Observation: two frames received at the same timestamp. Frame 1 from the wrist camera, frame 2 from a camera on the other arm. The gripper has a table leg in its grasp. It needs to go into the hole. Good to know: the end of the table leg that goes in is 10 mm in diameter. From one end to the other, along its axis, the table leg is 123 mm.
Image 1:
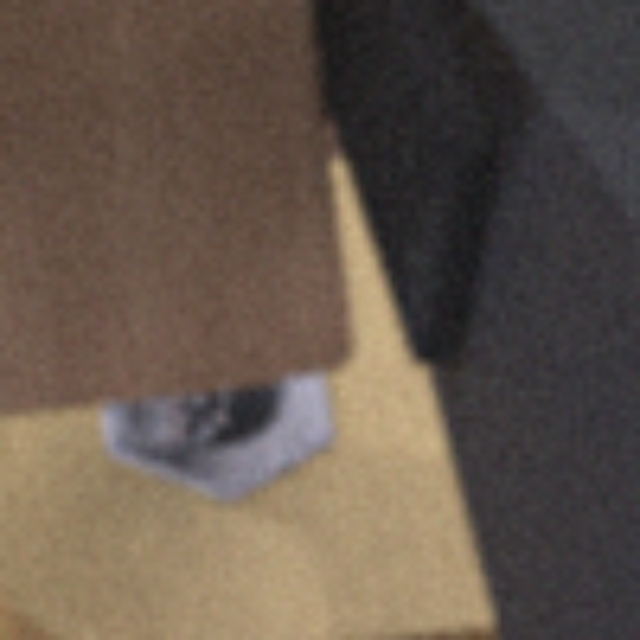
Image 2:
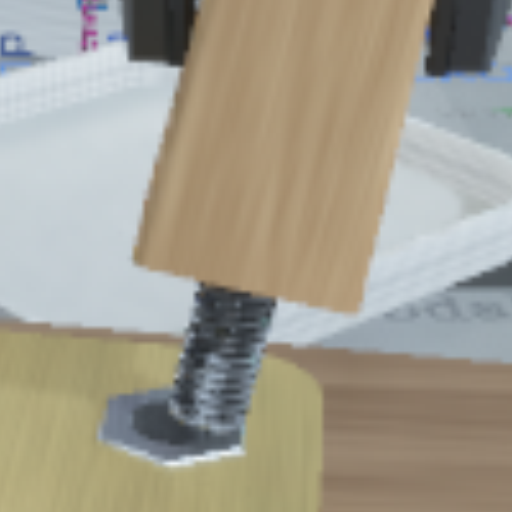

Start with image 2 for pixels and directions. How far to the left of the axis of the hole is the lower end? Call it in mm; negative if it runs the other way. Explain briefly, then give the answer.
Lower end at (206, 414), hole at (173, 422)
Gap along the axis ≈ 0.9 mm
Pushed straight in, it lands at (205, 420)
Its miss has a component of 32.2 px to the right
Scale that way ≈ 8.17 px/mm
Offset = 32.2 / 8.17 = 3.9 mm
=> -3.9
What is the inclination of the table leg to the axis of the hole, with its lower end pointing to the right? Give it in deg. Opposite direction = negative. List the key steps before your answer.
Lower end at (206, 414)
30 mm back along its center line: (266, 182)
If it were straight, that would be at (227, 181)
The difference has a component of 39.3 px to the right
At about 8.82 px/mm, that's 39.3 / 8.82 = 4.5 mm
Its back end leans asin(4.5 / 30) = 9° that way, so its lower end points to the left
=> -9
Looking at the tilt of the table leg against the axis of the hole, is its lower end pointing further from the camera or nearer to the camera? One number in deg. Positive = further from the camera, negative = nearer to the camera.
-3
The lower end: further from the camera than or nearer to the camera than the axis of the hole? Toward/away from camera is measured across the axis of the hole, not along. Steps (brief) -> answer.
Image 2: lower end at (206, 414), hole at (173, 422)
Image 1: lower end at (168, 398), hole at (216, 391)
Let g be the gap along the axis, d the offset away from image 2's camera, and s the offset to the right in image 2
s ≈ 3.9 mm
In image 2 it looks 1.2 mm out along the axis: 0.87 g + 0.49 d = 1.2
In image 1 it looks -1.0 mm out along the axis: 0.58 g - 0.79 d - 0.2 s = -1.0
Solving: g = 0.9 mm, d = 0.9 mm
=> further
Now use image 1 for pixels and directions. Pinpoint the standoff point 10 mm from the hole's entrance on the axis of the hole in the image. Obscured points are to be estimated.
(227, 314)
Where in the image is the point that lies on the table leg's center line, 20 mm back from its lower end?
(146, 255)
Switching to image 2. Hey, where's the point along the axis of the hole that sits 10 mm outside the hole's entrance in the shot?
(178, 348)
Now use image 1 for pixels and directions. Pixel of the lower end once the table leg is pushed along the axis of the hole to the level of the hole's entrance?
(167, 404)
